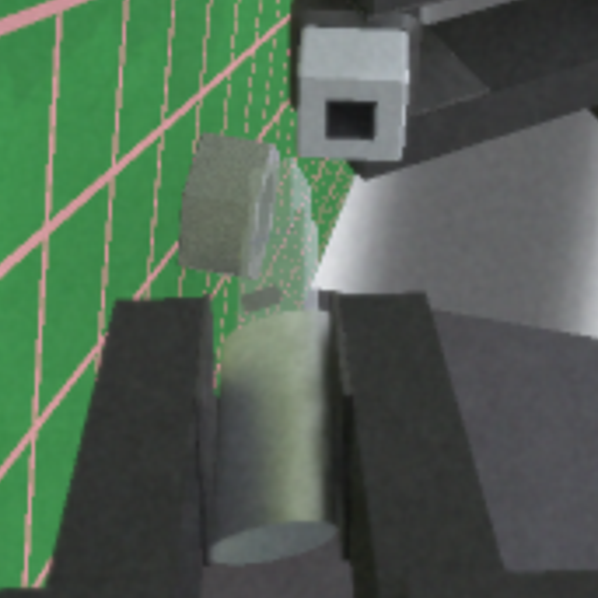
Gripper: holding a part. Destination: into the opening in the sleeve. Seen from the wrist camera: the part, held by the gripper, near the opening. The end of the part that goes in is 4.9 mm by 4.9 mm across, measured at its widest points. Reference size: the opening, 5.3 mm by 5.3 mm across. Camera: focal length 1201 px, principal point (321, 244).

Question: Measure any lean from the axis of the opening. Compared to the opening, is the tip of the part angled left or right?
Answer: Left.
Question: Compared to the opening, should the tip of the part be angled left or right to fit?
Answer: Right.
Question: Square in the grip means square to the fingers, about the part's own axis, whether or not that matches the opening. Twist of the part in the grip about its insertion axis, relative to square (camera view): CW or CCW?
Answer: CCW
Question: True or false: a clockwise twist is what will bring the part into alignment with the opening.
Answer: True
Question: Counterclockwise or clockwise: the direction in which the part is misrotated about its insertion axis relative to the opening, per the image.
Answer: counterclockwise
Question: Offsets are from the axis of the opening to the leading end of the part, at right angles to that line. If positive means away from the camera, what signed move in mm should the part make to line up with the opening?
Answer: -3.8 mm
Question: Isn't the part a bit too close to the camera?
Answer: No
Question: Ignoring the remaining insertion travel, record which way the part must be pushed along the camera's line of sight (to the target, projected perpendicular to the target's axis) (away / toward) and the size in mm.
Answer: Toward, 3.8 mm
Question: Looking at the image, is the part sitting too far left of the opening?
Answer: Yes
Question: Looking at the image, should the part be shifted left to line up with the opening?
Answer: No
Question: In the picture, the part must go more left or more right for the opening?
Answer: More right
